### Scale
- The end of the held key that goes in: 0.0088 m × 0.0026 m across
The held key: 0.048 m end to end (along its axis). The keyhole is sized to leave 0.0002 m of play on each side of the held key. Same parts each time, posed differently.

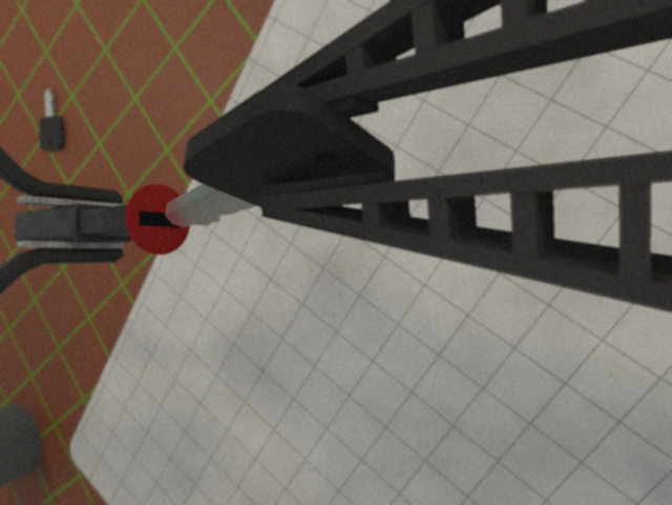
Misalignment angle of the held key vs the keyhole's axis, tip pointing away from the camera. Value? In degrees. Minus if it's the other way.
3

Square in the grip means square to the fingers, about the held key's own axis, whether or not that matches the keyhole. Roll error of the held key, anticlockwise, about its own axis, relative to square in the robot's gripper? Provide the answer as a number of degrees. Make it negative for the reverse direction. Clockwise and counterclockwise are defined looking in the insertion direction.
-27

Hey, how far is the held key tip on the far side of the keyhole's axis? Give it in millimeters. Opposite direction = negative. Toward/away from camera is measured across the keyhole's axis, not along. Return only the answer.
2.3

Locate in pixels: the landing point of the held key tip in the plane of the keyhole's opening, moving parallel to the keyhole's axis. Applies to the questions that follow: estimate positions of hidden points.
(169, 220)

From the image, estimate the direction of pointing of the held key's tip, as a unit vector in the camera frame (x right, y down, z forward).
[-0.75, 0.20, 0.63]

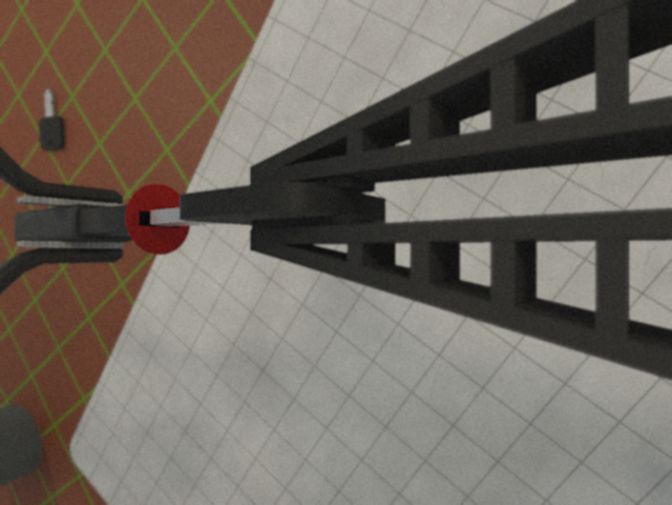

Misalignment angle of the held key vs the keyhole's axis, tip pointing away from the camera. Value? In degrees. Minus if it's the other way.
0

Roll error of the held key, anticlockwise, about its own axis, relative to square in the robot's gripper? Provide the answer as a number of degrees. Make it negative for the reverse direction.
0

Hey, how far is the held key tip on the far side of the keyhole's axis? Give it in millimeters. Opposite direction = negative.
0.0

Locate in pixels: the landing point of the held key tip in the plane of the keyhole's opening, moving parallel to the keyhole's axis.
(160, 219)

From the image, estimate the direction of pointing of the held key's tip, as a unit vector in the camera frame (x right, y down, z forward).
[-0.82, 0.00, 0.58]

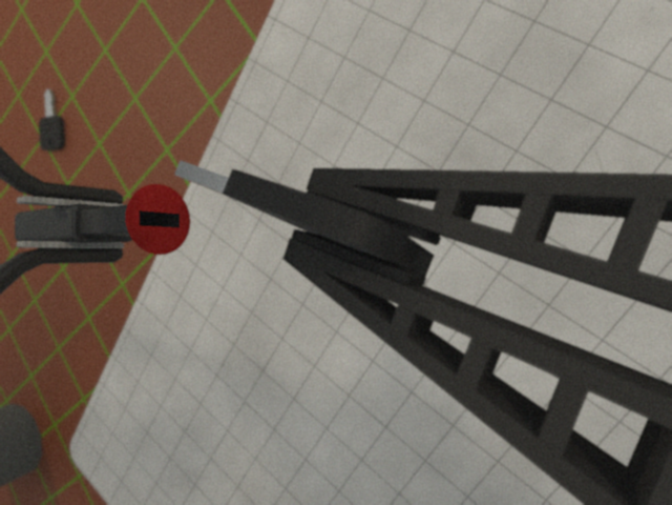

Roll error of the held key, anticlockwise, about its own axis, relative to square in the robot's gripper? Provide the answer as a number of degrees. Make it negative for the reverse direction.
-6

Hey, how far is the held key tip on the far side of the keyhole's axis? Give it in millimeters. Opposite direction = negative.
-0.5

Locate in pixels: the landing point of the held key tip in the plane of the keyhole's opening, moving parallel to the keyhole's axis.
(149, 178)

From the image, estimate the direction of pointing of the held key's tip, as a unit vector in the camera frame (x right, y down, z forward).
[-0.81, -0.33, 0.49]

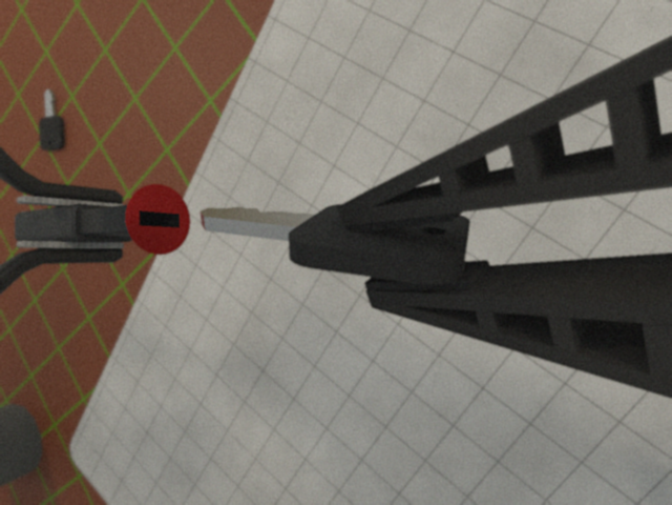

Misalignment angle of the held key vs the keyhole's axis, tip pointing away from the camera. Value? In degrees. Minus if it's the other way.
-17

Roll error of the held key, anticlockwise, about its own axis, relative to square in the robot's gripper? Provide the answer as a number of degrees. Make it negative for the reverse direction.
-2

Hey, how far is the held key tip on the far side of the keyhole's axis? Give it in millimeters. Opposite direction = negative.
0.0

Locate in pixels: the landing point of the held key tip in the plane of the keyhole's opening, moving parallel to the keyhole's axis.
(160, 219)

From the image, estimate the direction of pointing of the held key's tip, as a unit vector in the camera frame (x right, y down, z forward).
[-0.95, -0.12, 0.30]

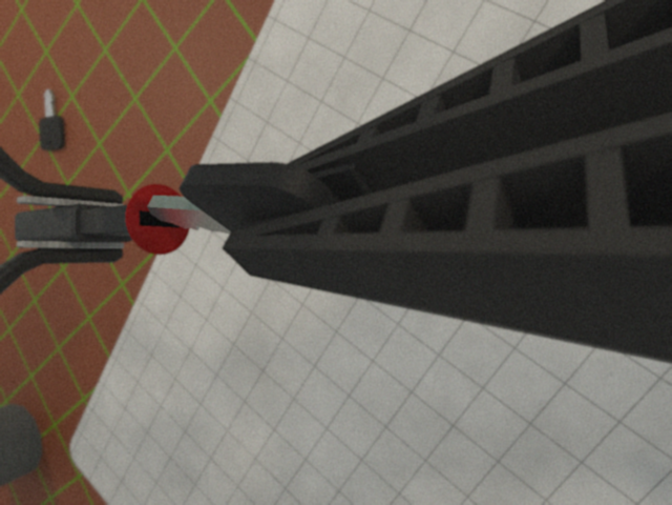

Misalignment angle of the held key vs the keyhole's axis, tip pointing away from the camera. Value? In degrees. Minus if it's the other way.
1

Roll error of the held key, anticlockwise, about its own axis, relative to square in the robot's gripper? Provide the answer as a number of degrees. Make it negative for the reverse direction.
13

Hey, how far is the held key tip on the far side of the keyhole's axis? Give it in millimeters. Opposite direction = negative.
-0.1

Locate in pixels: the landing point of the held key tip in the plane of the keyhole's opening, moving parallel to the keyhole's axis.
(158, 212)

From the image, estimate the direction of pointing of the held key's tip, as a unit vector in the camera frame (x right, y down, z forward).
[-0.81, -0.10, 0.58]

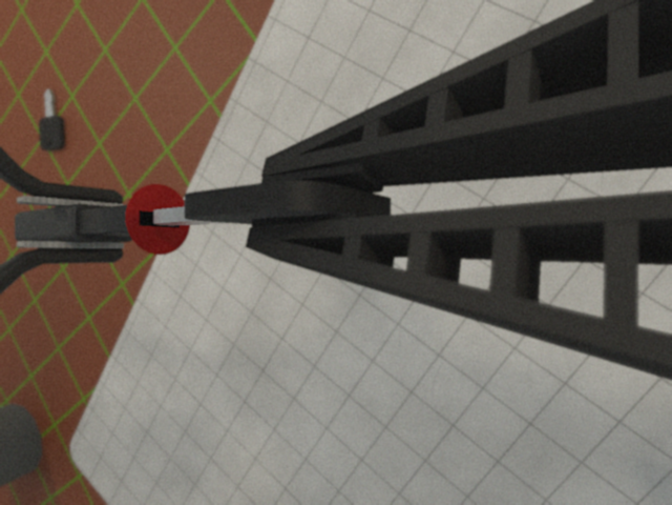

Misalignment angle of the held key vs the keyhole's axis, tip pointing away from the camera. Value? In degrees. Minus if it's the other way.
0

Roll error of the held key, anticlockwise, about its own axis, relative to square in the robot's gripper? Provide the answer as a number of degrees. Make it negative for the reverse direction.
17

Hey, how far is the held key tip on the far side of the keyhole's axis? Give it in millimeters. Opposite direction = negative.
0.2

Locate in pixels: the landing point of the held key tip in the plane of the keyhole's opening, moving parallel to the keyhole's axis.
(160, 219)

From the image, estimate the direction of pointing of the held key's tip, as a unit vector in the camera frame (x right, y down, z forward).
[-0.82, 0.00, 0.57]

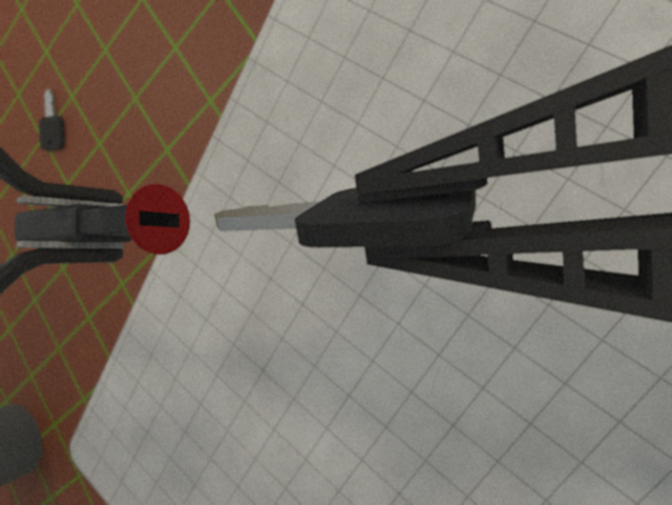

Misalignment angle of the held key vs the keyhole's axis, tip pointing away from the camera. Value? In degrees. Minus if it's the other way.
-13

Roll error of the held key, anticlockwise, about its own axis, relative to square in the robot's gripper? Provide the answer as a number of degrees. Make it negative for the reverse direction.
8

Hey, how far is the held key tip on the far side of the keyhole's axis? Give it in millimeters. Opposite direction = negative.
3.7

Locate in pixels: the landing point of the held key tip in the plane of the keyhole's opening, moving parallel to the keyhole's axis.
(176, 221)

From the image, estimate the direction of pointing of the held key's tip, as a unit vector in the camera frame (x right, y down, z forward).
[-0.93, 0.01, 0.38]
